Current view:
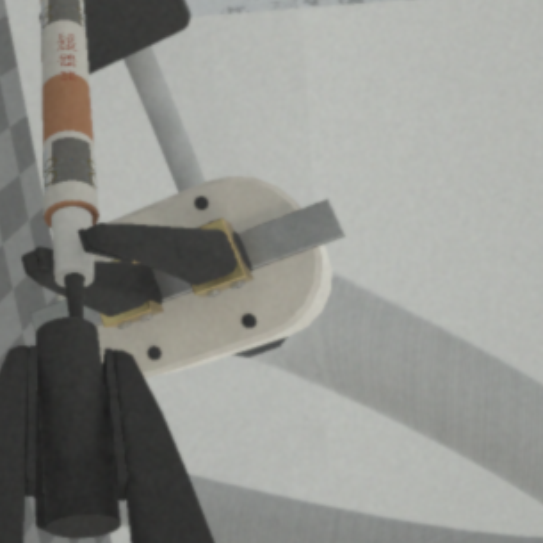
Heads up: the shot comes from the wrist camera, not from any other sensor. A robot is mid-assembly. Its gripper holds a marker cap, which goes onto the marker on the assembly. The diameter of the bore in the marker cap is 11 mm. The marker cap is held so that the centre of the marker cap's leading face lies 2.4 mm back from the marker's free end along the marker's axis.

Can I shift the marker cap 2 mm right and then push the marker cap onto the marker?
No. Swing the marker cap's rear end 3° left, pivoting on its leading end. Then make that move, and guide it straight on.

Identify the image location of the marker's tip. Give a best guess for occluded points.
(76, 322)

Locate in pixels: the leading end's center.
(66, 332)

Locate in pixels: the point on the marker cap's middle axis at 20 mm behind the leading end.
(74, 425)

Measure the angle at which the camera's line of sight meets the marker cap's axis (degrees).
61

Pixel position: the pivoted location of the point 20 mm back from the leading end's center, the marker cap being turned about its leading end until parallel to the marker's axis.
(69, 426)

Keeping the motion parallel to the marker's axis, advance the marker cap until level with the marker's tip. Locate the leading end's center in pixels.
(66, 322)
